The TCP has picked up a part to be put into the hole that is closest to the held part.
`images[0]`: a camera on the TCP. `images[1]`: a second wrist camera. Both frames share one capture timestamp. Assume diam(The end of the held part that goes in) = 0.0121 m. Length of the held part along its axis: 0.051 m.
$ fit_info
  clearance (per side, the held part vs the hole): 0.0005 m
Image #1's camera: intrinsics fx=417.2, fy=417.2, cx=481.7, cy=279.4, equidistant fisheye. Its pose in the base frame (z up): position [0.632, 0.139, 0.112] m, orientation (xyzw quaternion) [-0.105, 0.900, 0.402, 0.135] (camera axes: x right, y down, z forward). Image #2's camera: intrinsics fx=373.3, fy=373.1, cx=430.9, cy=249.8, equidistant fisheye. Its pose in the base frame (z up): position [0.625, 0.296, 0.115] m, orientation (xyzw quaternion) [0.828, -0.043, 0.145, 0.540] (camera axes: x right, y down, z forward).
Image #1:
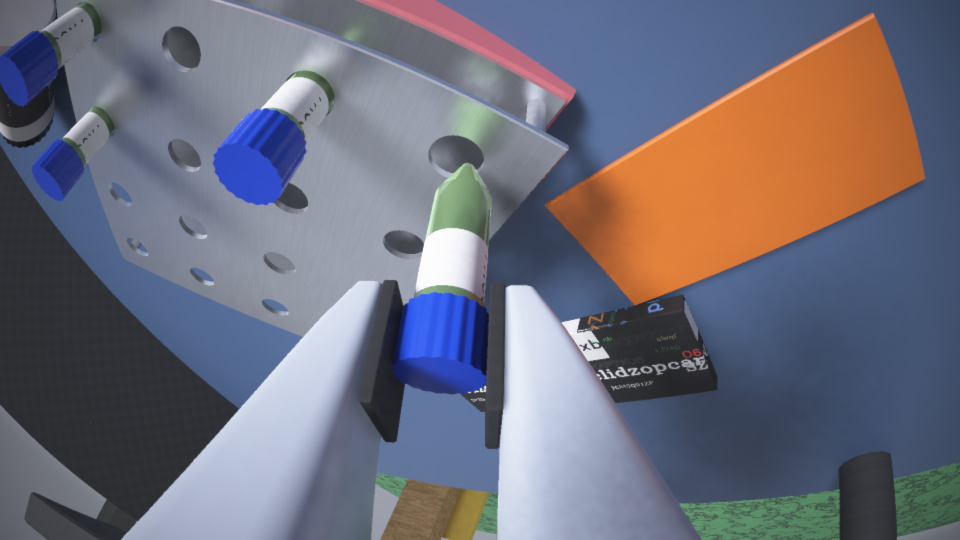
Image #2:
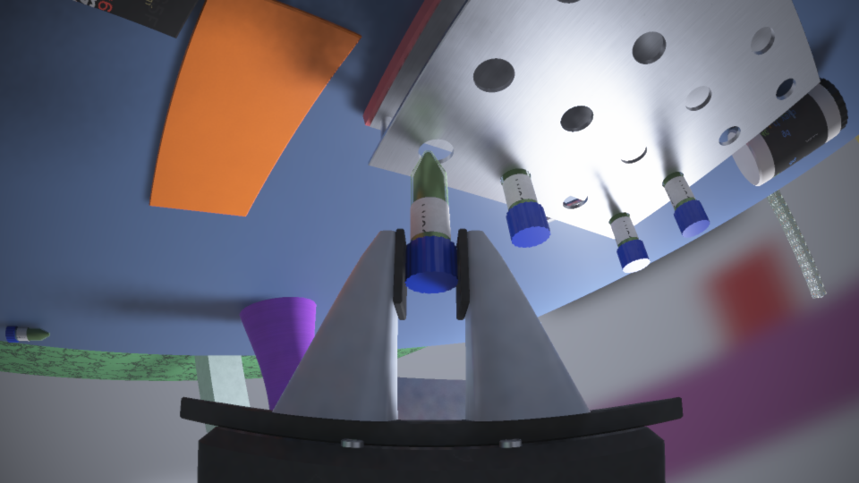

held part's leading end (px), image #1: (468, 168)
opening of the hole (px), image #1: (455, 158)
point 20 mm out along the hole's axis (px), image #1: (439, 219)
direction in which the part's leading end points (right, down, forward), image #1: [0.07, -0.81, 0.59]
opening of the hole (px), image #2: (436, 152)
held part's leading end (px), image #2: (428, 153)
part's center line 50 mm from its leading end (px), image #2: (431, 281)
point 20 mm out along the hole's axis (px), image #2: (441, 195)
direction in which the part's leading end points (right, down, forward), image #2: [-0.03, -0.87, 0.50]
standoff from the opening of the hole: 2 mm
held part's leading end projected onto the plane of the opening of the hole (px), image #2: (427, 149)
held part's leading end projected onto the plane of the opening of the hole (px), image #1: (469, 164)
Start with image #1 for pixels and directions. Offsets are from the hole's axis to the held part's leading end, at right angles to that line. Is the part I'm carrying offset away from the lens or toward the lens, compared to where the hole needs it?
It's offset away from the lens.
